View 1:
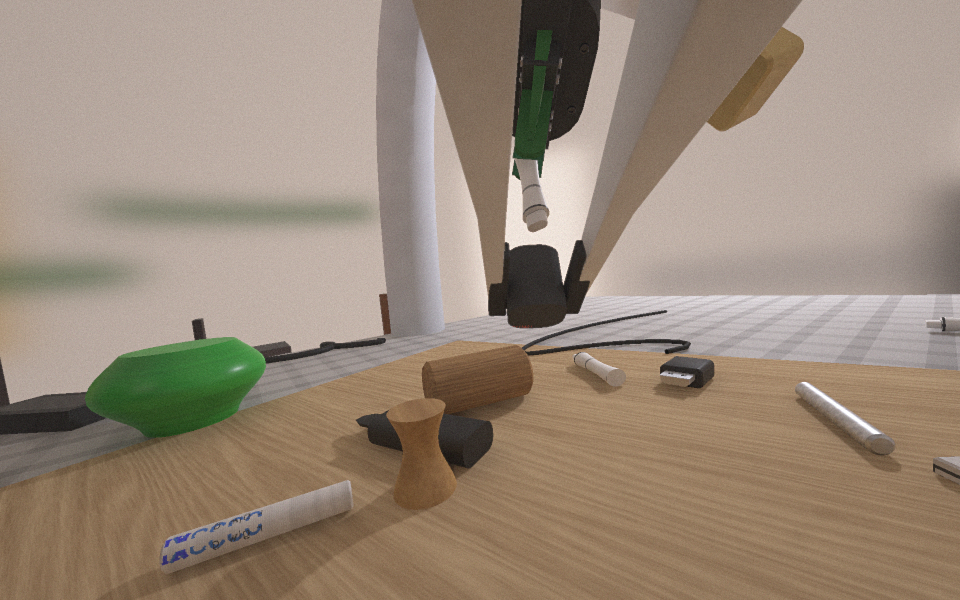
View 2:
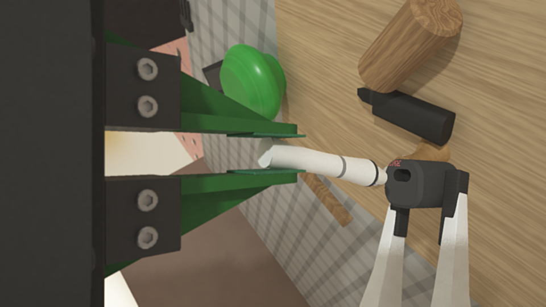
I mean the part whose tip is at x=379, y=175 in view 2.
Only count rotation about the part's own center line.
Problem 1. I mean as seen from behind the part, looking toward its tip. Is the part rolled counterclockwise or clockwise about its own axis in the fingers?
Clockwise
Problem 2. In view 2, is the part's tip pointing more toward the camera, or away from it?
Away
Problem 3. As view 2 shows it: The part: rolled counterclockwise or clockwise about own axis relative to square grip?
Clockwise
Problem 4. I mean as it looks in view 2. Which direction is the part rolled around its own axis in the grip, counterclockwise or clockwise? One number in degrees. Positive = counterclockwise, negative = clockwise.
-29
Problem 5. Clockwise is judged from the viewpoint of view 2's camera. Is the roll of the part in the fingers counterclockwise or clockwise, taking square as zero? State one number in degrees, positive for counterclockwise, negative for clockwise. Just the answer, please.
-29
